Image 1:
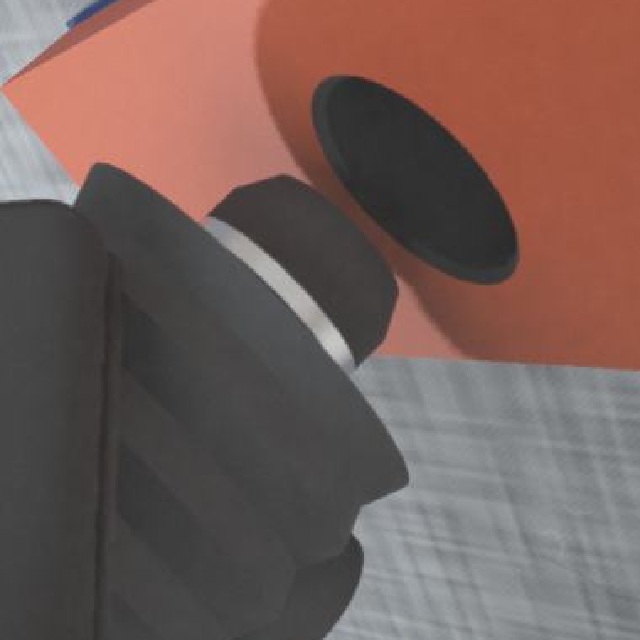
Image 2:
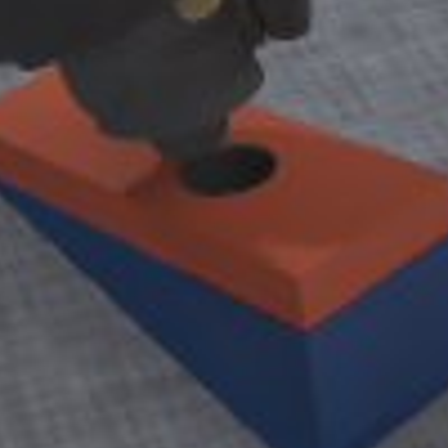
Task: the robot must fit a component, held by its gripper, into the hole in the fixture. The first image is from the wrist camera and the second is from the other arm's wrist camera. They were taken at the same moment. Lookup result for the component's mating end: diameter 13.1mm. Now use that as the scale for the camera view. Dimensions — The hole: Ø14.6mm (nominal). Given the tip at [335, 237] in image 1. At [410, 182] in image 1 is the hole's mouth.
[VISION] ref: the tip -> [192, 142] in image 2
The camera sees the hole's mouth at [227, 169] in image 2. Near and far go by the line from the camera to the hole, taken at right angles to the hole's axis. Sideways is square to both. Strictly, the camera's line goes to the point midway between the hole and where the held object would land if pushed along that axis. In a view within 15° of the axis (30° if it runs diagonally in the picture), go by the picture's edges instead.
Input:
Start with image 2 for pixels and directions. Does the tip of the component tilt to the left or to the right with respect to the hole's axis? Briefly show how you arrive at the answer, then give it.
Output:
Tip at [192, 142]
10 mm back along its center line: [175, 85]
If it were straight, that would be at [182, 85]
The difference has a component of 6.7 px to the left
At about 6.6 px/mm, that's 6.7 / 6.6 = 1.0 mm
Its rear end leans asin(1.0 / 10) = 6° that way, so its tip points to the right
Final answer: Right
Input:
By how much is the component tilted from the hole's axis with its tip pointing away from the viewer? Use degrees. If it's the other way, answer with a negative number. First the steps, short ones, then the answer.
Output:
If it were straight, the component would be seen about 61° from end-on
It's seen about 65° from end-on
Its rear end leans 65 - 61 = 4° away from the viewer, so its tip points toward the viewer
Final answer: -4
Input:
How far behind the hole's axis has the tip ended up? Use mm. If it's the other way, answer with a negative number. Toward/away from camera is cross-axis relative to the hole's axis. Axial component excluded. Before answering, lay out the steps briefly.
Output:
Image 2: tip at [192, 142], hole at [227, 169]
Image 1: tip at [335, 237], hole at [410, 182]
Let g be the gap along the axis, d the offset away from image 2's camera, and s the offset to the right in image 2
s ≈ -4.5 mm
In image 2 it looks 5.0 mm out along the axis: 0.87 g + 0.5 d + 0.01 s = 5.0
In image 1 it looks -0.8 mm across the axis (down is positive): -0.81 d - 0.59 s = -0.8
Solving: g = 3.3 mm, d = 4.3 mm
Final answer: 4.3
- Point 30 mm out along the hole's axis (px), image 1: [36, 543]
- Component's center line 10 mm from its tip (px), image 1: [221, 349]
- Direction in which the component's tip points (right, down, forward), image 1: [0.71, -0.68, 0.19]
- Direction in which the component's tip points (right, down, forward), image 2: [0.30, 0.79, 0.53]
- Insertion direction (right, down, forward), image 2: [0.20, 0.78, 0.59]
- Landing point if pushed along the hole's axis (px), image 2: [196, 161]
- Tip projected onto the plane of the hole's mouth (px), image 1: [372, 202]
